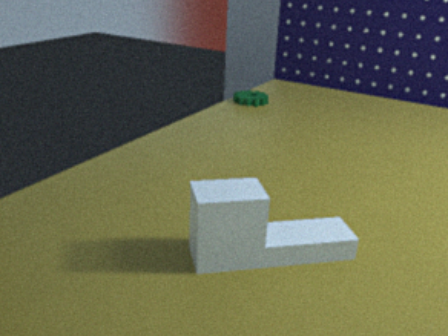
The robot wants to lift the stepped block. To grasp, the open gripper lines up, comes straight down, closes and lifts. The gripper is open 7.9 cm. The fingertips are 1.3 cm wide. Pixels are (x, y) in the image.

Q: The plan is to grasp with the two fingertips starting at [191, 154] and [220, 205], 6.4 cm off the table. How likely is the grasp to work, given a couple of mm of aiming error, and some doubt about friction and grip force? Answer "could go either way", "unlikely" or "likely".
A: unlikely
